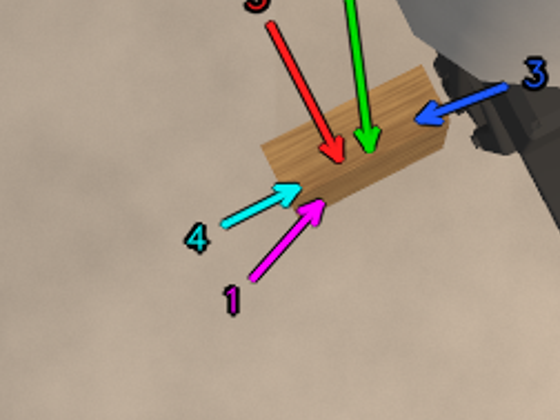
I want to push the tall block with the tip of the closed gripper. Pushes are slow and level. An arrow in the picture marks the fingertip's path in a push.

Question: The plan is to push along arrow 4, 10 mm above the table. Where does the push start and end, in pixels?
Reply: From (224, 224) to (296, 187)

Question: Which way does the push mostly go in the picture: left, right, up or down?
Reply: right

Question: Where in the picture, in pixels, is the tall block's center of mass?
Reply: (357, 147)

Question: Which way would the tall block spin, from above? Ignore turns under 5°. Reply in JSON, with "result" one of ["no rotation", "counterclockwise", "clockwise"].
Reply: {"result": "no rotation"}
